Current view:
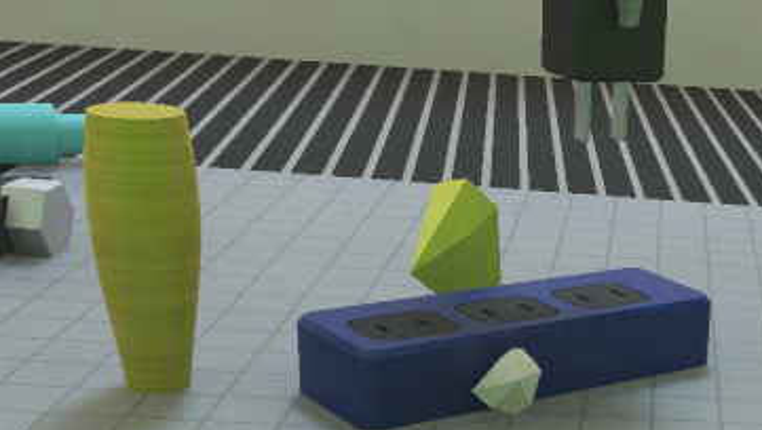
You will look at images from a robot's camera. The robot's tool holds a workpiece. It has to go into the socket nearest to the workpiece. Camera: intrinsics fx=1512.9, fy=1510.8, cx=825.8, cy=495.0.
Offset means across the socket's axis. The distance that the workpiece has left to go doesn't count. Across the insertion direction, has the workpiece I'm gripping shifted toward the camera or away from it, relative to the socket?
It has shifted away from the camera.
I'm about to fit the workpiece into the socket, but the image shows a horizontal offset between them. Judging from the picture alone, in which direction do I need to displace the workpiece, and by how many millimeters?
Right, 2 mm.
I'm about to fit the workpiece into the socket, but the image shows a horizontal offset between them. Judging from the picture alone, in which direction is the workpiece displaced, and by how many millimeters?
Left, 2 mm.
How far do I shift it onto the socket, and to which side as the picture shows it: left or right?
2 mm to the right
